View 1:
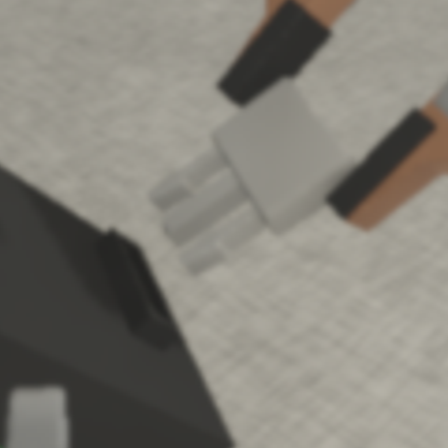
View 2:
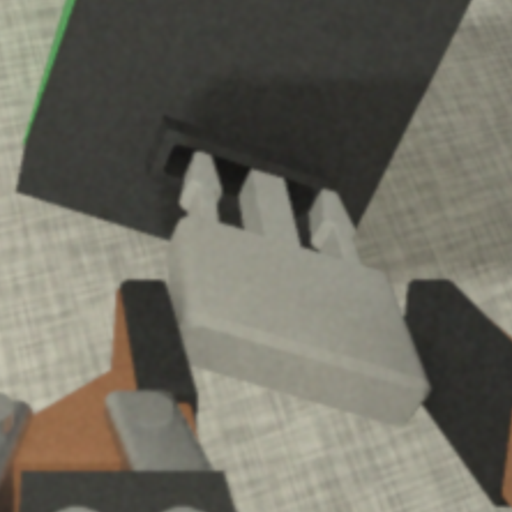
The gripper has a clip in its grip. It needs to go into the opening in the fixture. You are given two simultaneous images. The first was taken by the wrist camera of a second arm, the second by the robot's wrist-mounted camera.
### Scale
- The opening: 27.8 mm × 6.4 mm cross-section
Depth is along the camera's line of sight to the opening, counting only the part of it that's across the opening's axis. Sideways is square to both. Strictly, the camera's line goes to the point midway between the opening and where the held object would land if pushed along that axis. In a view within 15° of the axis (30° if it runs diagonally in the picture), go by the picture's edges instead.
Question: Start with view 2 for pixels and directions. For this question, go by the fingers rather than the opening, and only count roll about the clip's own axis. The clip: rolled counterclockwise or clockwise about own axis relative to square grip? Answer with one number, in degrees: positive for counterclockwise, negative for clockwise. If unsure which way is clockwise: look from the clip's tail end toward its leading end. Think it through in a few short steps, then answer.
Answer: Across its leading end, its midline runs from (190, 164) to (330, 206)
Square in the fingers, that would run from (186, 180) to (336, 191)
So it's rolled about 15° clockwise
Answer: -15
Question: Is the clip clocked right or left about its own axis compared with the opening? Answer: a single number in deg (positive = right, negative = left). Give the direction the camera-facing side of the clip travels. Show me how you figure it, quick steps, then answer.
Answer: Across its leading end, its midline runs from (190, 164) to (330, 206)
Matched to the opening, that would run from (191, 162) to (329, 208)
So it's rolled about 2° left
Answer: -2
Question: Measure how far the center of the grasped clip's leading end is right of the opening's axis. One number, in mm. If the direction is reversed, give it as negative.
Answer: 3.0
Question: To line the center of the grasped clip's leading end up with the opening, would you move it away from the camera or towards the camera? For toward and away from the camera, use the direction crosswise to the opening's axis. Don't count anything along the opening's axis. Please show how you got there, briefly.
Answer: View 2: leading end at (260, 185), opening at (239, 180)
View 1: leading end at (169, 234), opening at (146, 277)
Let g be the gap along the axis, d the offset away from view 2's camera, and s the offset to the right in view 2
s ≈ 3.0 mm
In view 2 it looks 1.9 mm out along the axis: 0.48 g + 0.88 d - 0.02 s = 1.9
In view 1 it looks 10.1 mm out along the axis: 0.96 g + 0.3 d + 0.03 s = 10.1
Solving: g = 11.7 mm, d = -4.2 mm
Answer: away
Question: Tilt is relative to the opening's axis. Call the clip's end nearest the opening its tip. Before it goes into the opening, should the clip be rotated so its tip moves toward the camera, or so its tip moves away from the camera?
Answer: It should be rotated so its tip moves away from the camera.
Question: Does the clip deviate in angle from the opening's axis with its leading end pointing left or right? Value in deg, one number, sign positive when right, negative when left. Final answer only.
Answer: 8
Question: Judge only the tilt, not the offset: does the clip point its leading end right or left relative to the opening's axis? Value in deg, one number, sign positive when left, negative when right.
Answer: -8
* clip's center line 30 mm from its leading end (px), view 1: (289, 149)
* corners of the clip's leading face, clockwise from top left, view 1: (146, 193), (158, 207), (194, 278), (181, 264)
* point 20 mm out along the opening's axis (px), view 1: (210, 216)
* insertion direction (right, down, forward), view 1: [-0.66, 0.63, 0.40]
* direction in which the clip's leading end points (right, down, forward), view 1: [-0.79, 0.54, 0.30]
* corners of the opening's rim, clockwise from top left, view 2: (174, 142), (317, 188), (303, 218), (161, 172)
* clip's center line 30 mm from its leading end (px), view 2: (288, 324)
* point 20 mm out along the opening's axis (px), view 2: (264, 239)
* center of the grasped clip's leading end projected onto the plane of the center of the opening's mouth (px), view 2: (246, 155)
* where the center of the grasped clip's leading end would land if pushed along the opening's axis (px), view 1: (131, 270)
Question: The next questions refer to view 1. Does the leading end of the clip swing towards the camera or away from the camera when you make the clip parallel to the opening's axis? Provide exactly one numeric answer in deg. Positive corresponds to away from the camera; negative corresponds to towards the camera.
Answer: 6
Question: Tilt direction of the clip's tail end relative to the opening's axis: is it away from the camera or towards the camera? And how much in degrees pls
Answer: away, 6°
